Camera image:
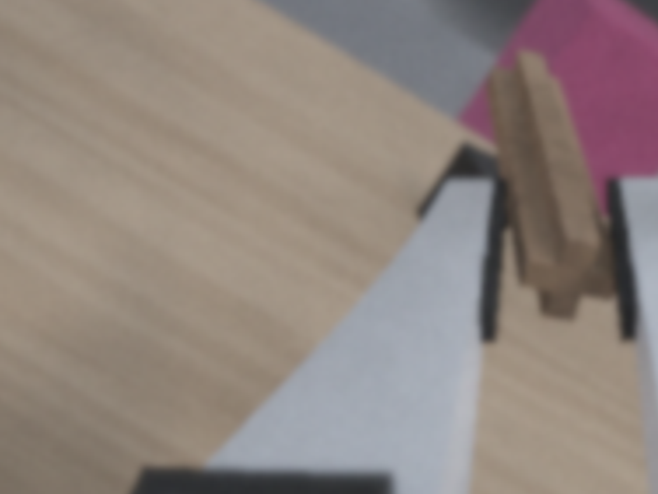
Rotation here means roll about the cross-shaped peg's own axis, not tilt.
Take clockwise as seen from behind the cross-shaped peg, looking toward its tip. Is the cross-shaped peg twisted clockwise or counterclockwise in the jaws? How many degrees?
Clockwise, 16°
